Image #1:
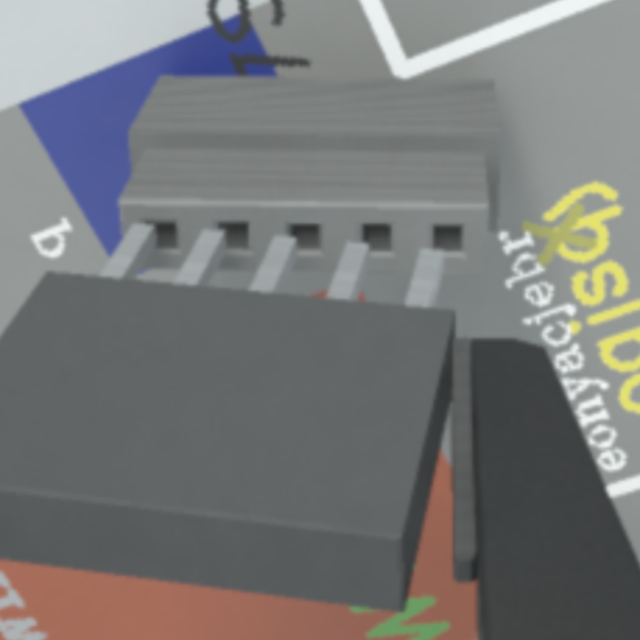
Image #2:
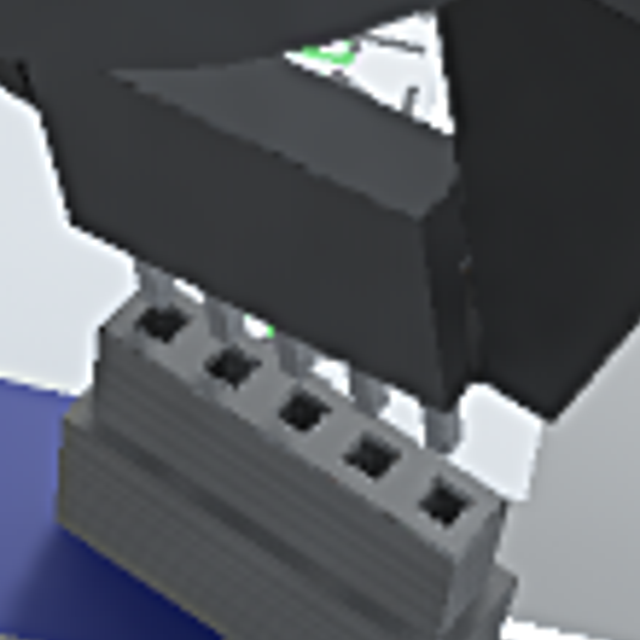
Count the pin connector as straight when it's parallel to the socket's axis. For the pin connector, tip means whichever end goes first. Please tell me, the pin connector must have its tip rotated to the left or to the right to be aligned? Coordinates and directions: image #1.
To the left.
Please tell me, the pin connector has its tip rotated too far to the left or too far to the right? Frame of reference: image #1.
Too far to the right.
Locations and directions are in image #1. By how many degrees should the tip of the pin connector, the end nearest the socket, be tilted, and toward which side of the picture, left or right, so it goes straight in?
7° to the left
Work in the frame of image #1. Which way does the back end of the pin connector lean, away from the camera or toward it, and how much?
Away from the camera, 9 degrees.
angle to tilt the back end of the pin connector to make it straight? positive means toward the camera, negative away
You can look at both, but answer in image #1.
+9°
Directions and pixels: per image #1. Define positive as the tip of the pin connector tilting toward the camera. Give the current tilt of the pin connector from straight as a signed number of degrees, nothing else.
9
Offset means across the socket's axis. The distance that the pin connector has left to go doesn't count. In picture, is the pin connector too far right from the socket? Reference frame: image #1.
No
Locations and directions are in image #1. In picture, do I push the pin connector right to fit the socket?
Yes
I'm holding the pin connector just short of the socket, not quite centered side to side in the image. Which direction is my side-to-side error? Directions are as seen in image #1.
Leftward.
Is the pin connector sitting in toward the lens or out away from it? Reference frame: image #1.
in
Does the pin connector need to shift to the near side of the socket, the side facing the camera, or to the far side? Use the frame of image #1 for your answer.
far
